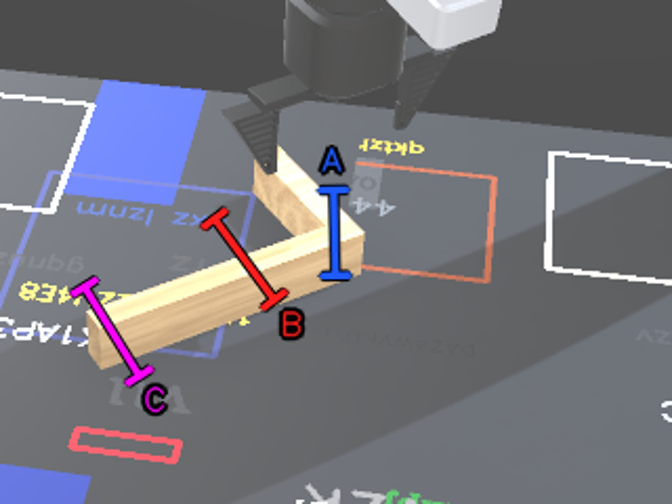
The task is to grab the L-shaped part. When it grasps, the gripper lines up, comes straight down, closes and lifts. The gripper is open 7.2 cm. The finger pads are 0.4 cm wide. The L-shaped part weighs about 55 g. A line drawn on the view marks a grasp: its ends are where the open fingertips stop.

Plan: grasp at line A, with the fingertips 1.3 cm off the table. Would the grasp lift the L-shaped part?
No.
